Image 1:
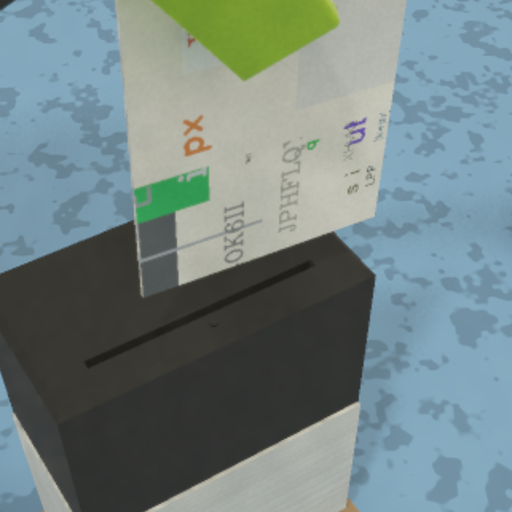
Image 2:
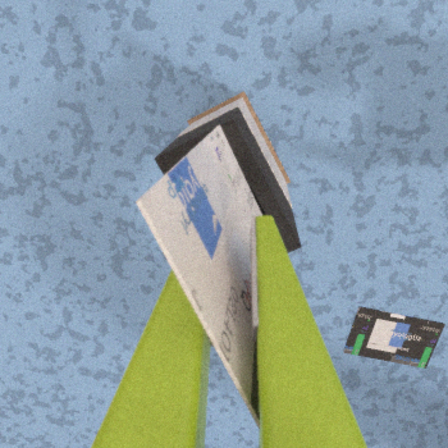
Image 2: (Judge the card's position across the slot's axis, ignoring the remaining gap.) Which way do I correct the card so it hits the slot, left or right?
right

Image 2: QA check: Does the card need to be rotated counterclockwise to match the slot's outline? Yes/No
Yes

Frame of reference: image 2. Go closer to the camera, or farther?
Farther.

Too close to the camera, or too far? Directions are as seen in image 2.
Too close.

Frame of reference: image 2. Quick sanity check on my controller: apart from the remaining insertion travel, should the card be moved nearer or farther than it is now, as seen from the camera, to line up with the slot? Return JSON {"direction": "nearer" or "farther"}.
{"direction": "farther"}

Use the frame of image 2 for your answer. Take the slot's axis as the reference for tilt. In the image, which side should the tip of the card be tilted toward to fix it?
Left

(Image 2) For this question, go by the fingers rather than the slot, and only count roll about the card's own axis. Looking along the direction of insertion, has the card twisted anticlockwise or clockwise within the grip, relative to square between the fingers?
anticlockwise

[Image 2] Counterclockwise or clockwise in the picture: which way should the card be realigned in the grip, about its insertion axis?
clockwise

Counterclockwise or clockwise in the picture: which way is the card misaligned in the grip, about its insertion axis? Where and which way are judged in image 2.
counterclockwise
